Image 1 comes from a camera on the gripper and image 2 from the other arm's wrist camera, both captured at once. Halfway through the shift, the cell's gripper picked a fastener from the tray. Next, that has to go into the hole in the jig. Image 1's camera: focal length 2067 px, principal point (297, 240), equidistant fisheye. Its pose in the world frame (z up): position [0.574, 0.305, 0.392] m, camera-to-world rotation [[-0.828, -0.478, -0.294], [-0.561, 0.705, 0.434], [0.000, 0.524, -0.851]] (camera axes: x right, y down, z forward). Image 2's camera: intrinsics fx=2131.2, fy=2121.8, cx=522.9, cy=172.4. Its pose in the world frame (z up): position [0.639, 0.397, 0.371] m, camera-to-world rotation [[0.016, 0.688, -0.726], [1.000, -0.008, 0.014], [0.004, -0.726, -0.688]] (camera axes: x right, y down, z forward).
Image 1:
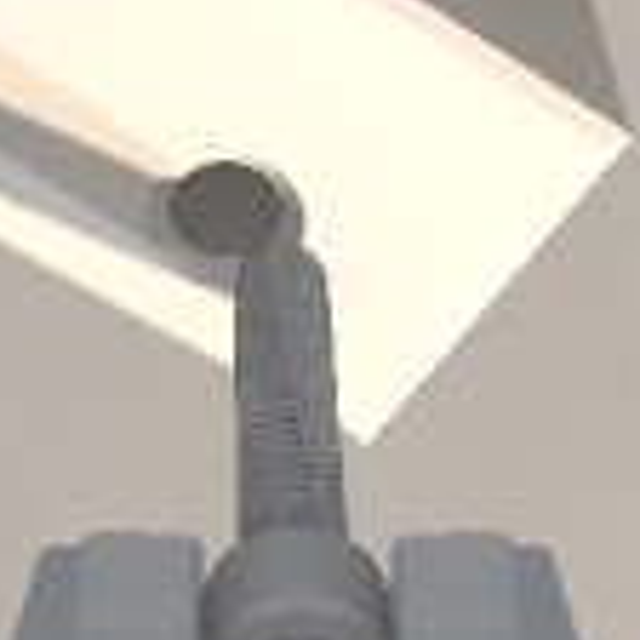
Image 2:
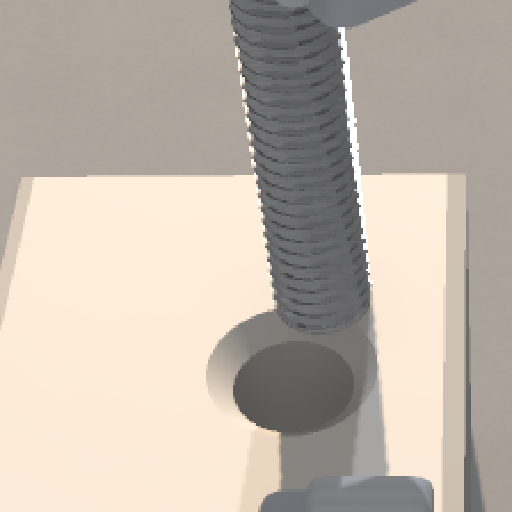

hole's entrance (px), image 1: (224, 222)
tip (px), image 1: (281, 281)
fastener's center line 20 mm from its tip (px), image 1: (287, 421)
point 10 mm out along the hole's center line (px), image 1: (221, 288)
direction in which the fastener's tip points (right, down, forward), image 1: [-0.03, -0.51, 0.86]
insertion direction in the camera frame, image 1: [0.00, -0.52, 0.85]
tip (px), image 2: (323, 301)
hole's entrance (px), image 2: (292, 369)
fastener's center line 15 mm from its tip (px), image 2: (305, 162)
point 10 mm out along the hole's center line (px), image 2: (282, 280)
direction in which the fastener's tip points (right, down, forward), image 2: [0.02, 0.74, 0.68]
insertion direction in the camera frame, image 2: [0.00, 0.73, 0.69]
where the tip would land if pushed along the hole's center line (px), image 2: (323, 303)
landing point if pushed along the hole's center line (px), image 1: (281, 279)

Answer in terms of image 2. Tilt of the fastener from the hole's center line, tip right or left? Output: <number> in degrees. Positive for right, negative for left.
+1.5

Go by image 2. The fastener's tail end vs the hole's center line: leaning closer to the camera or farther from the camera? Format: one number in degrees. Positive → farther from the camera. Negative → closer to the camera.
+1.2

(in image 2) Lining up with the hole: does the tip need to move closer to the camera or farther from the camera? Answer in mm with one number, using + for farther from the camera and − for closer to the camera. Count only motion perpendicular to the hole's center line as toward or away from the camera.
-6.7

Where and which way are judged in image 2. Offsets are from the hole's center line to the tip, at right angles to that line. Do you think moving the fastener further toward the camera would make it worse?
No

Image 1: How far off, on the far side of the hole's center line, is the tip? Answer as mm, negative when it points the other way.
+5.5

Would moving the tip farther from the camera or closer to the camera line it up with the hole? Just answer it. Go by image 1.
closer

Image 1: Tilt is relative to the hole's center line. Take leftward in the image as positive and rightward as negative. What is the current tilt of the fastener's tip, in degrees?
1.7°

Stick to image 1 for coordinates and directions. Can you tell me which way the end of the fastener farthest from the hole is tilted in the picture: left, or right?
Right
